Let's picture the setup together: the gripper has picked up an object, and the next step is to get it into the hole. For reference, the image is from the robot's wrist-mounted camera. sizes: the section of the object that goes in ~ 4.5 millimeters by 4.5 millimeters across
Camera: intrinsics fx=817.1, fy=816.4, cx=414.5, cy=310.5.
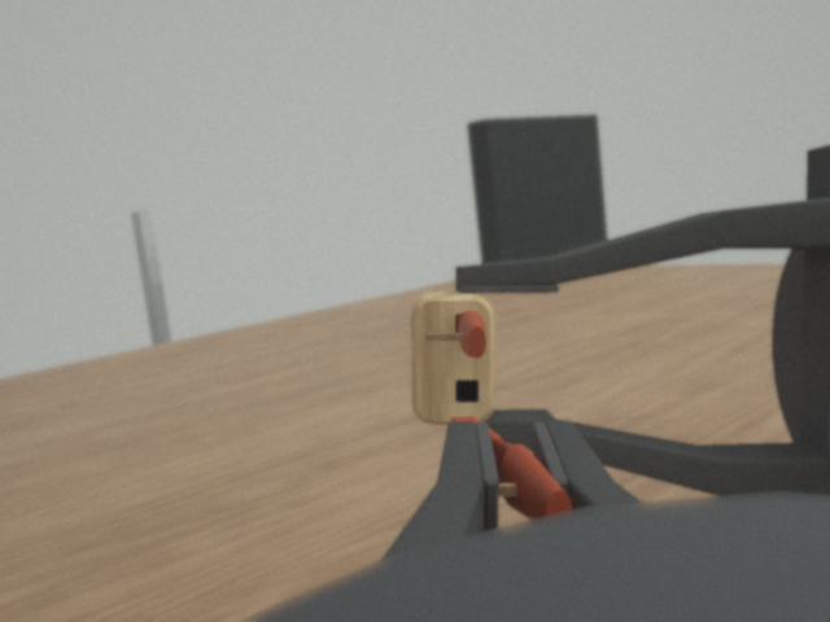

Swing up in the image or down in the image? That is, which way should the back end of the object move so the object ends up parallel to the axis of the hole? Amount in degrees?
0°
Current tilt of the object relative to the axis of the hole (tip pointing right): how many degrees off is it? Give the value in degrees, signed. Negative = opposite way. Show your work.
Tip at [462, 427]
50 mm back along its center line: [551, 506]
If it were straight, that would be at [480, 509]
The difference has a component of 72.2 px right
At about 7.75 px/mm, that's 72.2 / 7.75 = 9.3 mm
Its back end leans asin(9.3 / 50) = 11° that way, so its tip points left
=> -11
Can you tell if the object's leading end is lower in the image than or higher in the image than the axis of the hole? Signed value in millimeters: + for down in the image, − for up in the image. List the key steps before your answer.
Tip at [462, 427], hole at [467, 391]
Gap along the axis ≈ 36.1 mm
Pushed straight in, it lands at [455, 395]
Its miss has a component of 4.3 px down in the image
Scale that way ≈ 4.24 px/mm
Offset = 4.3 / 4.24 = 1.0 mm
=> 1.0
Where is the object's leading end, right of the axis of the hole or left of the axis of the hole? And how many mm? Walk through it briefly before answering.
Tip at [462, 427], hole at [467, 391]
Gap along the axis ≈ 36.1 mm
Pushed straight in, it lands at [455, 395]
Its miss has a component of 11.4 px left
Scale that way ≈ 4.28 px/mm
Offset = 11.4 / 4.28 = 2.7 mm
=> 2.7 mm left
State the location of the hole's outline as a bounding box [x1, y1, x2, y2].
[456, 380, 478, 402]
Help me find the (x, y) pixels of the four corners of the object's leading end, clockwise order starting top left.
[451, 416], [474, 415], [474, 439], [451, 440]
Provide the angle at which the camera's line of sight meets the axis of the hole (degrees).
10
